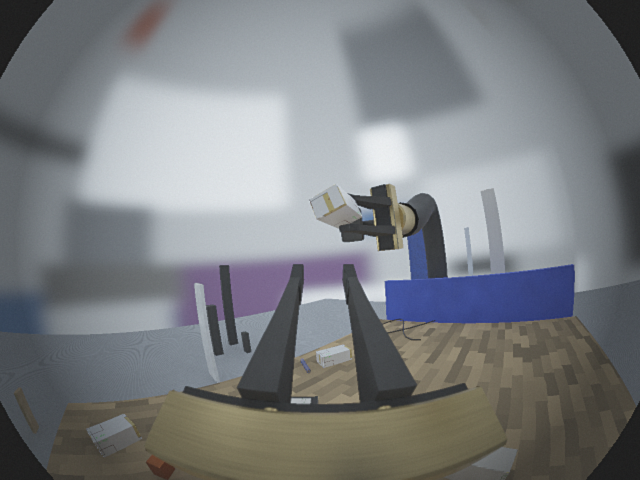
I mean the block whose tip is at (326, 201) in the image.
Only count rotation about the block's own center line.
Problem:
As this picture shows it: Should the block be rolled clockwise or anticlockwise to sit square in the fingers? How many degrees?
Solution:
clockwise, 18.9 degrees
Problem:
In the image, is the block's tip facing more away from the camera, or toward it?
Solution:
toward
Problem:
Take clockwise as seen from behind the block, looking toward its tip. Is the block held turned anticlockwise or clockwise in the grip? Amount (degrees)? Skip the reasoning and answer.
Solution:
clockwise, 18.9 degrees
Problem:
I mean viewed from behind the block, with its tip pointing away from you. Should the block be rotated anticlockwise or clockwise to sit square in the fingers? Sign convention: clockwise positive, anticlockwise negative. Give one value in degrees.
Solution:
-18.9
